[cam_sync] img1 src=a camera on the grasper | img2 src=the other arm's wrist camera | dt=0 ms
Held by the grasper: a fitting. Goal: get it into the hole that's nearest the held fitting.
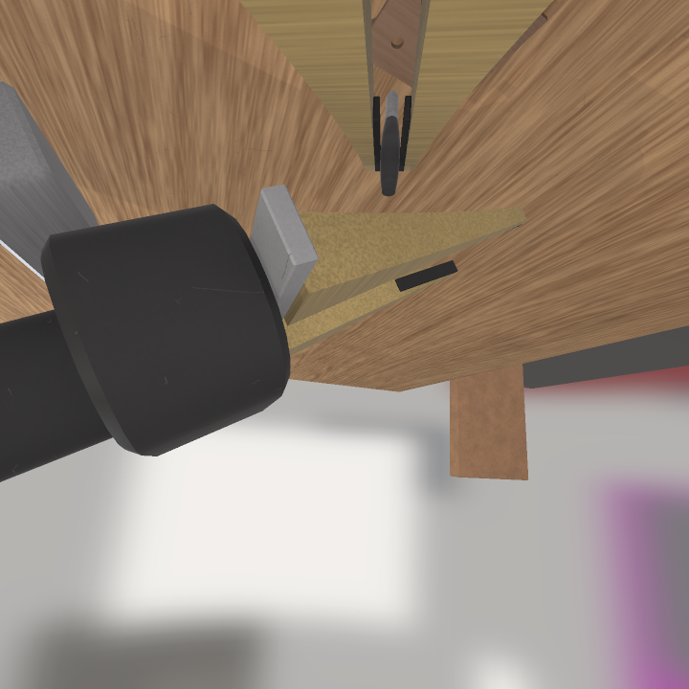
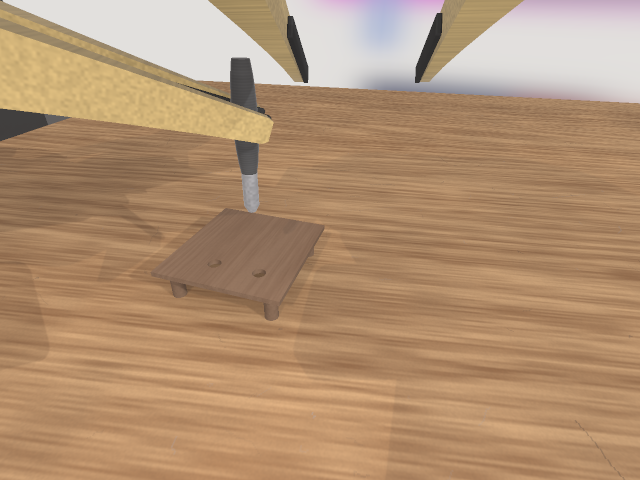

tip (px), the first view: (392,92)
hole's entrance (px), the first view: (397,42)
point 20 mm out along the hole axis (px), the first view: (395,83)
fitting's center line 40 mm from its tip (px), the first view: (388,186)
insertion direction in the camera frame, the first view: [0.06, -0.97, 0.25]
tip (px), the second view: (252,210)
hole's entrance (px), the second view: (259,273)
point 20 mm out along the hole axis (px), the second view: (255,223)
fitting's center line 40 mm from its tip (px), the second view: (241,68)
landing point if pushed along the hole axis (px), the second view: (257,275)
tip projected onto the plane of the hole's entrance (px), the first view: (394,40)

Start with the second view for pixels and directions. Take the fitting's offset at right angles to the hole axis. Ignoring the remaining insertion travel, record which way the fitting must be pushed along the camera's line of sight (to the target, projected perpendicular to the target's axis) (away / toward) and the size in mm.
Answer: Away, 1.1 mm

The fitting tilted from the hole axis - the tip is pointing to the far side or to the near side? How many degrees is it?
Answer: 0.0°

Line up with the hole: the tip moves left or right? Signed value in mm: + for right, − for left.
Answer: 0.7
